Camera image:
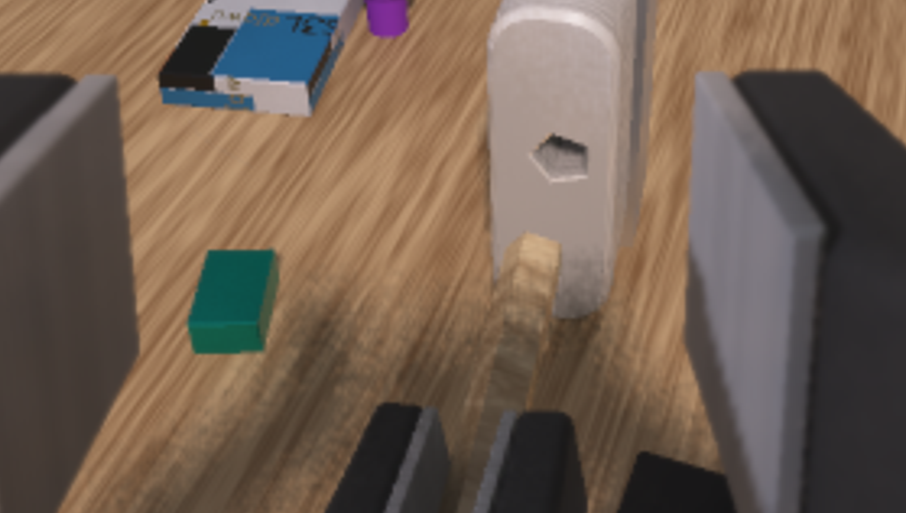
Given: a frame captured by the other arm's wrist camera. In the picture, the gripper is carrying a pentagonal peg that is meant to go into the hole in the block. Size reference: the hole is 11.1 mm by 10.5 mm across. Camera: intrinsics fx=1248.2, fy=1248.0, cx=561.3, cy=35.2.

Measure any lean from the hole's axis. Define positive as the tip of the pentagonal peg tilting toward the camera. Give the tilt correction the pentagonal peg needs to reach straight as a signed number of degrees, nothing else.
-6.3

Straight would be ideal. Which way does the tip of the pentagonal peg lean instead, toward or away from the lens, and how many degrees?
Toward the lens, 6.3°

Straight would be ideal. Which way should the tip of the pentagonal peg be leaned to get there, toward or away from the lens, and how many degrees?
Away from the lens, 6.3°
